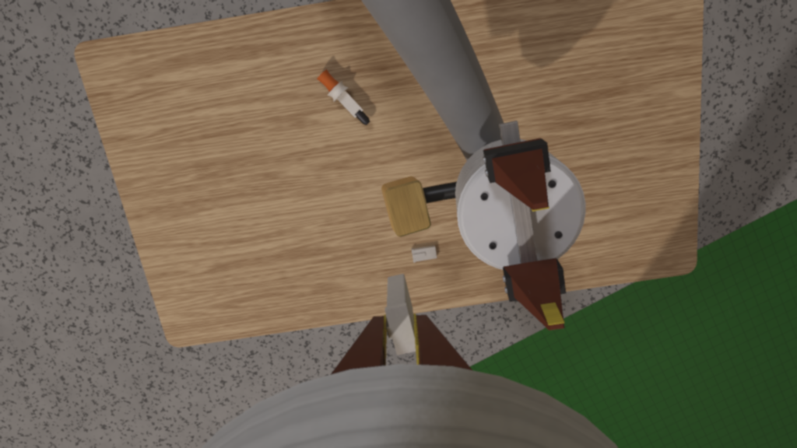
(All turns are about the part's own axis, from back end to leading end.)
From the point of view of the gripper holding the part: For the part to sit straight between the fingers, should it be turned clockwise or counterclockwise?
clockwise
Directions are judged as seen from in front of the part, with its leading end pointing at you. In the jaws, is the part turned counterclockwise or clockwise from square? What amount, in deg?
clockwise, 12 degrees
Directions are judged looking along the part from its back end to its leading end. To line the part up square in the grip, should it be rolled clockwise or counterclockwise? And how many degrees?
clockwise, 12 degrees
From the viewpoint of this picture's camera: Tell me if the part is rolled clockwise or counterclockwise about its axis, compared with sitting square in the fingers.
counterclockwise
